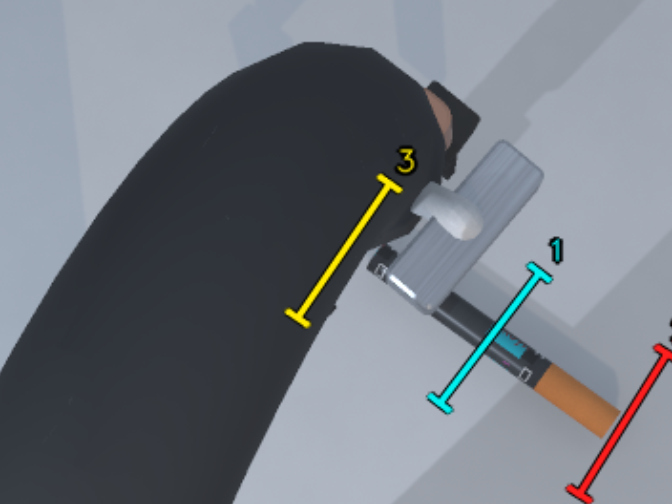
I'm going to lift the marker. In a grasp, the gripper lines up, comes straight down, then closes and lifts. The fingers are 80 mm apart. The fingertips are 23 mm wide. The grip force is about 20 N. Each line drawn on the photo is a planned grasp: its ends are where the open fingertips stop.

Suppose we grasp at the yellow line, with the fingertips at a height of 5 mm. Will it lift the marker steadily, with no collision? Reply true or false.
false
